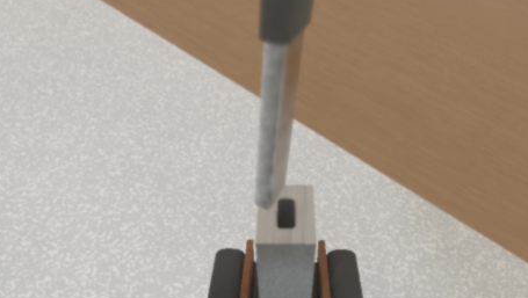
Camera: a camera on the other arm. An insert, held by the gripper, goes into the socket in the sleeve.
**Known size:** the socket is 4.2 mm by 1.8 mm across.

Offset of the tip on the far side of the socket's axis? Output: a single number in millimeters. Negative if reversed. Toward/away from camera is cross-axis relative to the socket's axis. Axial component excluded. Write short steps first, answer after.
Tip at [270, 194], socket at [286, 212]
Gap along the axis ≈ 5.3 mm
Pushed straight in, it lands at [271, 235]
Its miss has a component of 22.9 px closer to the camera
Scale that way ≈ 7.58 px/mm
Offset = 22.9 / 7.58 = 3.0 mm
=> -3.0
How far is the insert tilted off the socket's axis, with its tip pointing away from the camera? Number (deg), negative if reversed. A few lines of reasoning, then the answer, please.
If it were straight, the insert would be seen about 47° from end-on
It's seen about 49° from end-on
Its back end leans 49 - 47 = 2° farther from the camera, so its tip points closer to the camera
=> -2
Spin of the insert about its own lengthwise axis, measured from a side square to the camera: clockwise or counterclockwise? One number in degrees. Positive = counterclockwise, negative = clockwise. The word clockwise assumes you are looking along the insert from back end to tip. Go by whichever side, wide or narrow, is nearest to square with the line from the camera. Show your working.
Across its tip, its midline runs from [262, 192] to [278, 197]
Square to the camera, that would run from [261, 194] to [278, 195]
So it's rolled about 19° clockwise
=> -19
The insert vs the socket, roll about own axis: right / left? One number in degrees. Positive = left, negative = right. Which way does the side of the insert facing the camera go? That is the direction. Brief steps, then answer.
Across its tip, its midline runs from [262, 192] to [278, 197]
Matched to the socket, that would run from [261, 194] to [278, 195]
So it's rolled about 21° left
=> +21
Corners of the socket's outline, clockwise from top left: [277, 197], [294, 197], [295, 228], [276, 228]
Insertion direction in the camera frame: [0.00, 0.64, 0.77]
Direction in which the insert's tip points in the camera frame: [-0.09, 0.67, 0.74]
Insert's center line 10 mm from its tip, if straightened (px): [266, 87]
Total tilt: 6 degrees
